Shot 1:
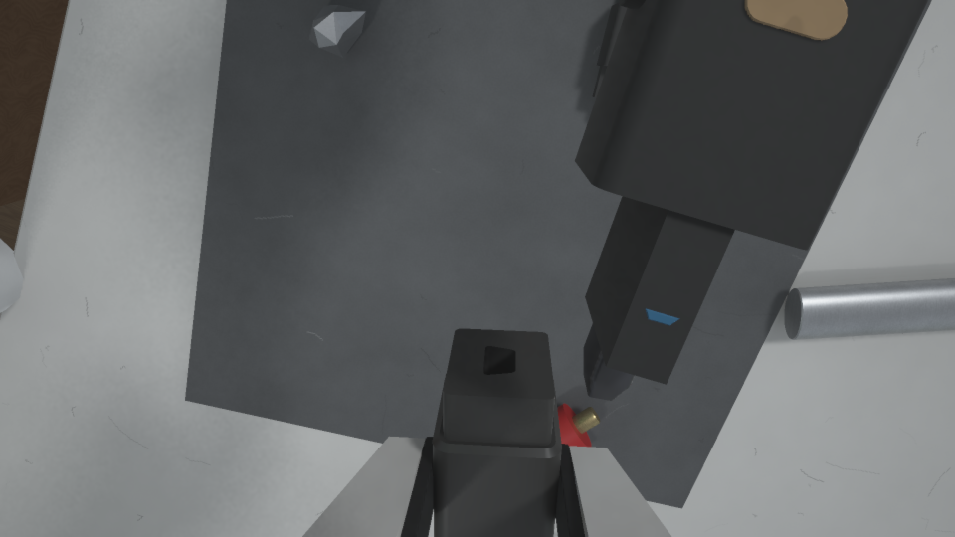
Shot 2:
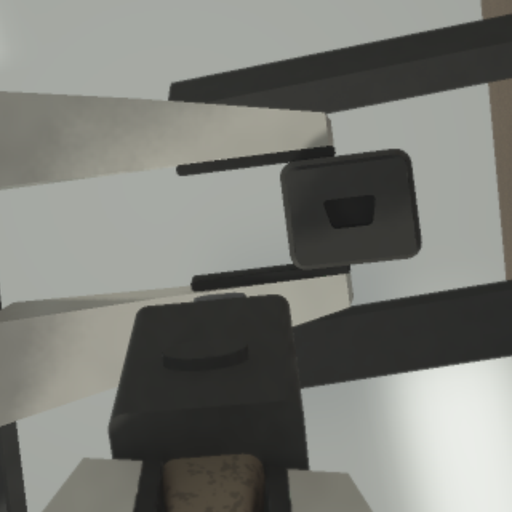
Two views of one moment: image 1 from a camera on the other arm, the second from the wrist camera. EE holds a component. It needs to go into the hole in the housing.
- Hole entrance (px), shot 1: [500, 360]
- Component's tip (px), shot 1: [598, 387]
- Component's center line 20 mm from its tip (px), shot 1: [671, 204]
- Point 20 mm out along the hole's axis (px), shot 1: [505, 227]
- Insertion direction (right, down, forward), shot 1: [-0.02, 0.92, 0.38]
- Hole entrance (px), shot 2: [350, 212]
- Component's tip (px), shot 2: [221, 302]
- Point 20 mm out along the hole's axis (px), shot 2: [353, 220]
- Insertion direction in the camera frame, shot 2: [0.18, -0.01, 0.98]
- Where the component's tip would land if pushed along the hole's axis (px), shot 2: [229, 293]
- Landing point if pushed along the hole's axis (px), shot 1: [589, 461]
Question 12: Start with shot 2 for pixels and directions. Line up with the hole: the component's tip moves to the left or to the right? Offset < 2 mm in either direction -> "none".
Right
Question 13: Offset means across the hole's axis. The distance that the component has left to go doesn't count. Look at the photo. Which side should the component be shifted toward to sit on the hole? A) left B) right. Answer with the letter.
B
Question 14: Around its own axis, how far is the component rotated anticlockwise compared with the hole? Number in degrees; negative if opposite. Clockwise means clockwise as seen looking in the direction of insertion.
-2
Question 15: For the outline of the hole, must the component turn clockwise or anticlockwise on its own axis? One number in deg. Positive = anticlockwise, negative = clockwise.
2
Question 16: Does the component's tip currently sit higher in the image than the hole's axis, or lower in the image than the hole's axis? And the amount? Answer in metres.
0.0127 m lower
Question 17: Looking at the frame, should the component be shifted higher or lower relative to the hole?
Higher
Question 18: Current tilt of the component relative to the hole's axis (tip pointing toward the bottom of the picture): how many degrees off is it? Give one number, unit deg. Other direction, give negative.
-14
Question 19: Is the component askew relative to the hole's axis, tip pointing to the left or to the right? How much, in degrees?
6° left
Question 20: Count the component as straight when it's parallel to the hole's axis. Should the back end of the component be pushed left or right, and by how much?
Left, 6°
